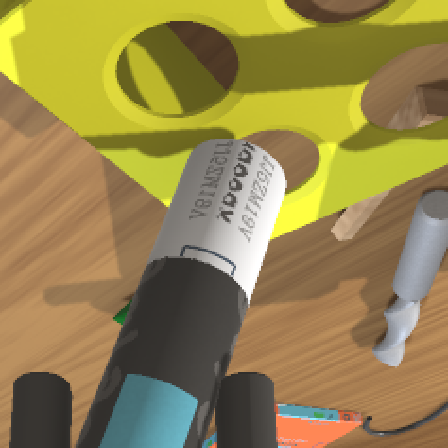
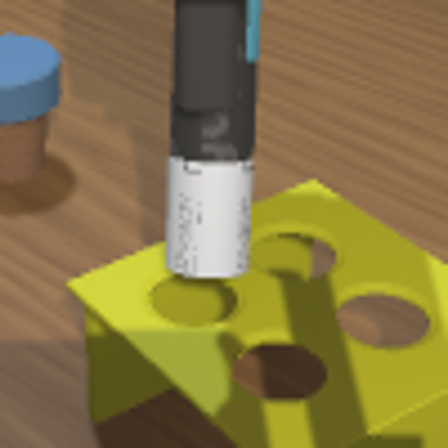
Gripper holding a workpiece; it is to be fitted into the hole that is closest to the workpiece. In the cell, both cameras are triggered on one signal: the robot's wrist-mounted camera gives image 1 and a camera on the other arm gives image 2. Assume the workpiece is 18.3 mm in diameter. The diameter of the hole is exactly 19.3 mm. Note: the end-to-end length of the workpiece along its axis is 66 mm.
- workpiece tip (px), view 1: (236, 175)
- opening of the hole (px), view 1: (267, 170)
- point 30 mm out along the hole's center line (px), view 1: (283, 315)
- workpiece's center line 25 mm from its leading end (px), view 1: (195, 289)
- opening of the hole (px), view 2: (193, 295)
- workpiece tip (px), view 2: (206, 267)
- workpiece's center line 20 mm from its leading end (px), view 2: (210, 179)
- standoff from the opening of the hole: 3 mm
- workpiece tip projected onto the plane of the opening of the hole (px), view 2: (206, 278)
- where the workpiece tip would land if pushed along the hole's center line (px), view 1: (235, 161)
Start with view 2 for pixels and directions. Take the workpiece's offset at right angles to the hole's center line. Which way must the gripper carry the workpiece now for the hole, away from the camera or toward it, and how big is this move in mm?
Toward the camera, 6 mm.
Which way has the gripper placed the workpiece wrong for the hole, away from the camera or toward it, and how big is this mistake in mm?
Away from the camera, 6 mm.
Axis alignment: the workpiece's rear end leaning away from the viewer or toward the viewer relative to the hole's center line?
away
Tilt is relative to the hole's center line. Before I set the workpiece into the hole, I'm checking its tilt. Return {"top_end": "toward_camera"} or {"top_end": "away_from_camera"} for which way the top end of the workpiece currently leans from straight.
{"top_end": "away_from_camera"}
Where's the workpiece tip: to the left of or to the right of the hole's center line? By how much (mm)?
3 mm right
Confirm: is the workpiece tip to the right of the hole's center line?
yes
